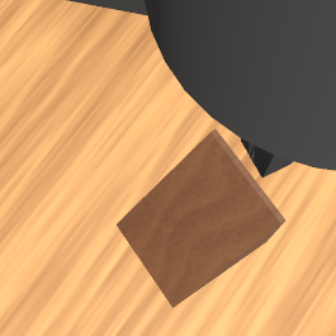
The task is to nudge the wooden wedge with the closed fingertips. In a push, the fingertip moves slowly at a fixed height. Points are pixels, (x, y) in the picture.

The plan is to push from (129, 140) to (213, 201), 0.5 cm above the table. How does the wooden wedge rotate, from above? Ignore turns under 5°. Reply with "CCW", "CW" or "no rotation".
CW
